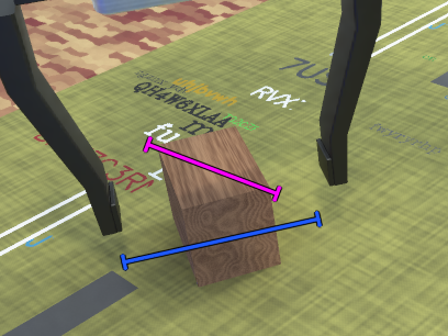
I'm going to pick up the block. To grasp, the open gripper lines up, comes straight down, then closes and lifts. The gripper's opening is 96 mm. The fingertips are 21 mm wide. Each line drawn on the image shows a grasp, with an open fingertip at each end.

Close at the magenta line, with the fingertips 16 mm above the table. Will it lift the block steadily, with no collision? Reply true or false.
false
